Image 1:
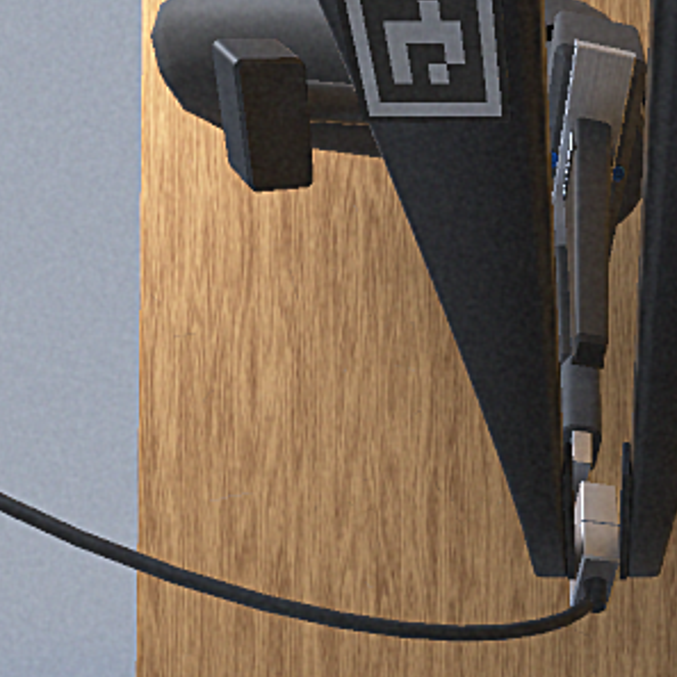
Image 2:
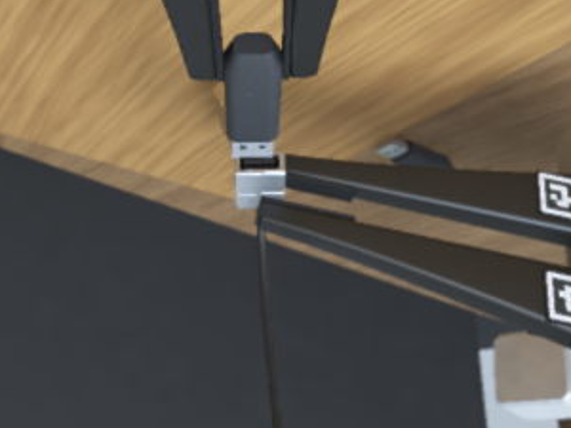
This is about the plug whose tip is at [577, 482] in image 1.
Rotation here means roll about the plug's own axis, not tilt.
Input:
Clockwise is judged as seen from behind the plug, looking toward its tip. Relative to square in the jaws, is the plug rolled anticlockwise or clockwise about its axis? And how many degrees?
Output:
0°
